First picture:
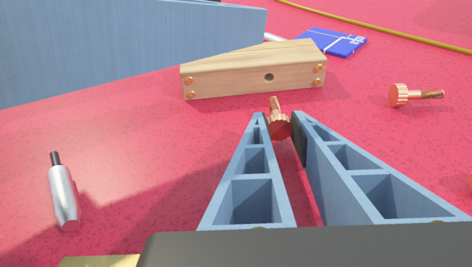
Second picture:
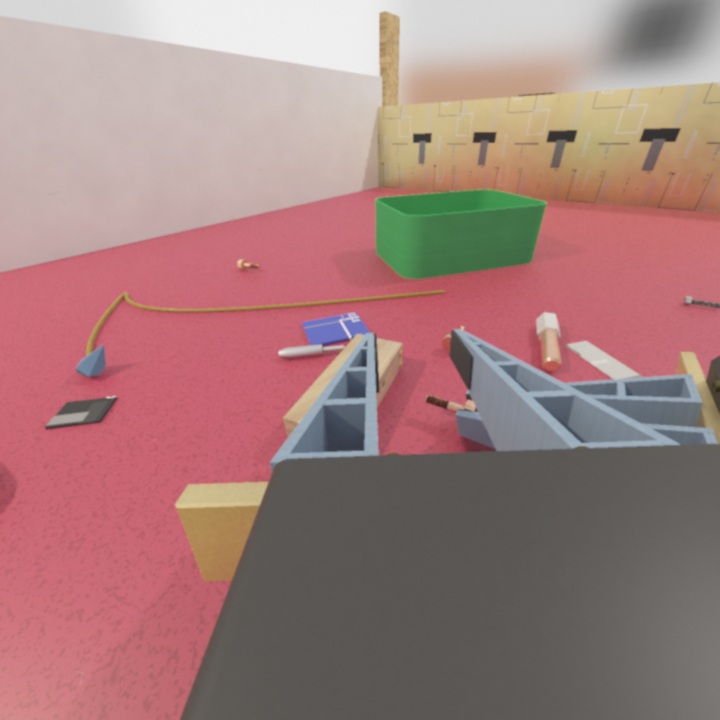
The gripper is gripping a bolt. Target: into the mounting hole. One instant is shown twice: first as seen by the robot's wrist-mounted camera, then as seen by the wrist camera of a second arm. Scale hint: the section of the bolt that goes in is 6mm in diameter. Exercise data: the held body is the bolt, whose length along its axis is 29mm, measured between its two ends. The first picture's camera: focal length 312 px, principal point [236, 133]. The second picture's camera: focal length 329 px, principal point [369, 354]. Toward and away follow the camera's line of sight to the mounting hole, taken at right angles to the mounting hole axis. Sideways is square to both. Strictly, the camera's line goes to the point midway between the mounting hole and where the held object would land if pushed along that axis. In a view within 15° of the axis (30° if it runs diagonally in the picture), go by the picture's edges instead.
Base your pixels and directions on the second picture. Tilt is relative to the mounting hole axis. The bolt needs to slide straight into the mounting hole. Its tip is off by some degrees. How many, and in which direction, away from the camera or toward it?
4.6 degrees, away from the camera.
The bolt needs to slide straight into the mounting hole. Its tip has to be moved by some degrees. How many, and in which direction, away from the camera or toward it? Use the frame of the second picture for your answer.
4.6 degrees, toward the camera.
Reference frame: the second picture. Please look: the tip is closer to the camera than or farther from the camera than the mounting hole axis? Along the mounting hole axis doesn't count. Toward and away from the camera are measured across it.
closer
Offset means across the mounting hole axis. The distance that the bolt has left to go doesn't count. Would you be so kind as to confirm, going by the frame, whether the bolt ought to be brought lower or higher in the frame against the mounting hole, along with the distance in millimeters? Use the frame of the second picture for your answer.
Higher, 1.5 mm
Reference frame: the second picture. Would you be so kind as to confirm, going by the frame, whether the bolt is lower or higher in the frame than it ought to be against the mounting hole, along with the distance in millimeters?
Lower, 1.5 mm
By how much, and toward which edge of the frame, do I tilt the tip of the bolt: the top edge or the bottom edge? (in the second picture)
4.6° toward the bottom edge
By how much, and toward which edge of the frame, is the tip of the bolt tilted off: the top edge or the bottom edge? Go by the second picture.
4.6° toward the top edge
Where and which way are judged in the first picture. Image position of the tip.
[272, 100]
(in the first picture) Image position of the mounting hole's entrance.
[269, 77]
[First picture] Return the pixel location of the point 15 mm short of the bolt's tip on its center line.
[275, 114]
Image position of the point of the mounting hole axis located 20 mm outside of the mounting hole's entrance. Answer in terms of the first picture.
[275, 93]
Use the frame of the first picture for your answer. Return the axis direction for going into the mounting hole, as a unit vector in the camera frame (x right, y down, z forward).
[-0.13, -0.61, 0.79]
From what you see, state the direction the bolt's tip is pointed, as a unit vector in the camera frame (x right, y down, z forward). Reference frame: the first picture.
[-0.01, -0.62, 0.79]
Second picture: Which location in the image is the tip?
[426, 398]
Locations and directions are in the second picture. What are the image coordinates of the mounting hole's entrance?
[383, 384]
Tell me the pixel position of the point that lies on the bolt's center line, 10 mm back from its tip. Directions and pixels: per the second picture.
[442, 403]
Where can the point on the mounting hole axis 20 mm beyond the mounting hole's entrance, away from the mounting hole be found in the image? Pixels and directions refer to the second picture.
[412, 392]
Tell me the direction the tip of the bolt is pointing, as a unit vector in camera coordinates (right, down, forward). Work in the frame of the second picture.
[-0.87, -0.27, 0.42]
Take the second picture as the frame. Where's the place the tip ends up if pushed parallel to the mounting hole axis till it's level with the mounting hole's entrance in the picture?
[381, 386]
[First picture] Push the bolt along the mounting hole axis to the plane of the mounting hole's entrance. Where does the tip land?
[262, 76]
